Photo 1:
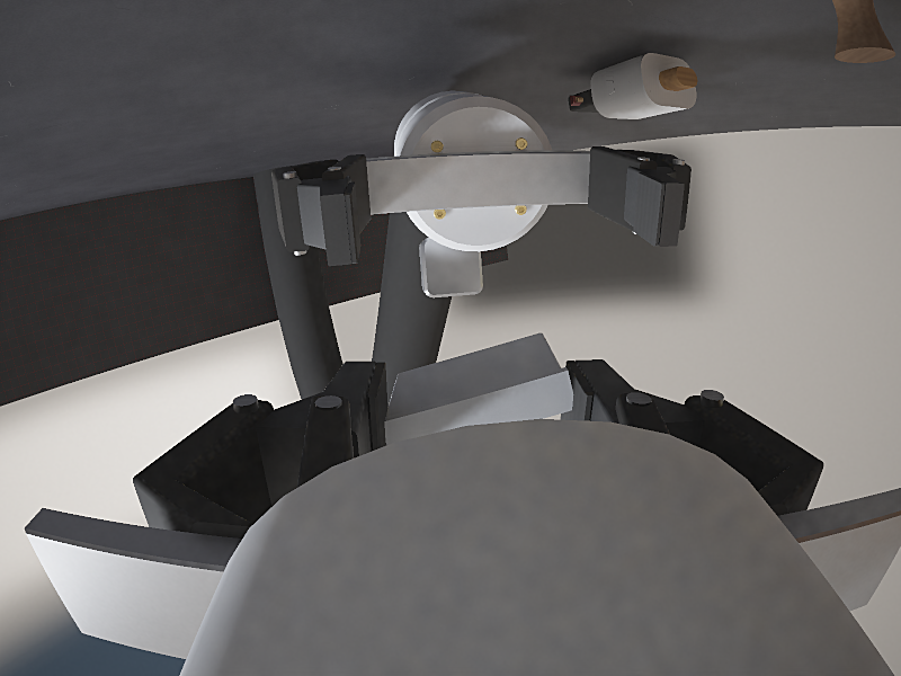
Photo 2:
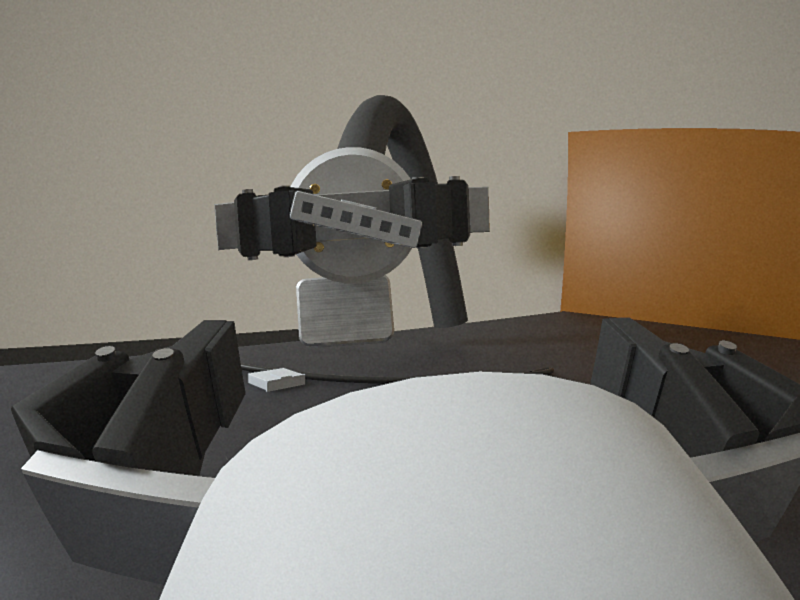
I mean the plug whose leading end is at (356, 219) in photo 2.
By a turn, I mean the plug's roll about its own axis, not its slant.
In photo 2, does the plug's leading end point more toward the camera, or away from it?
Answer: Toward

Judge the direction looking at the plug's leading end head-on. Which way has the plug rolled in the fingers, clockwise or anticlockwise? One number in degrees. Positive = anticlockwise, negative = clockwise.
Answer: -17

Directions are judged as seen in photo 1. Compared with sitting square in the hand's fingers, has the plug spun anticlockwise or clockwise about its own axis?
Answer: Anticlockwise
